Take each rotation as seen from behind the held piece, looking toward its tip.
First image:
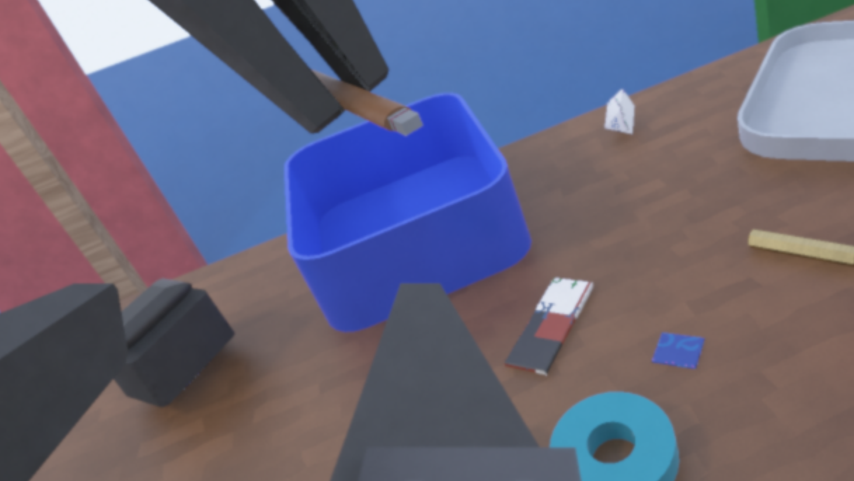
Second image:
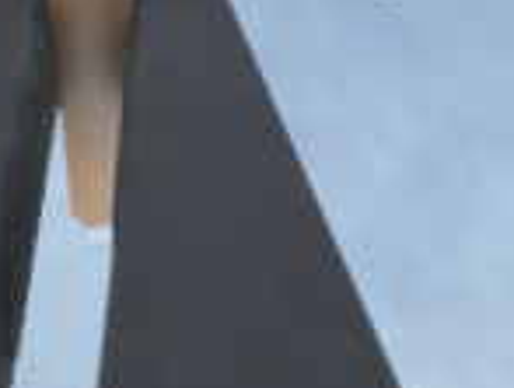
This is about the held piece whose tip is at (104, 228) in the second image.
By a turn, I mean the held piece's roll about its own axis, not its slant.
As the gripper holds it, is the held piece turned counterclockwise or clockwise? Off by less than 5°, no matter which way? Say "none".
Counterclockwise
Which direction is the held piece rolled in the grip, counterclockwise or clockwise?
Counterclockwise
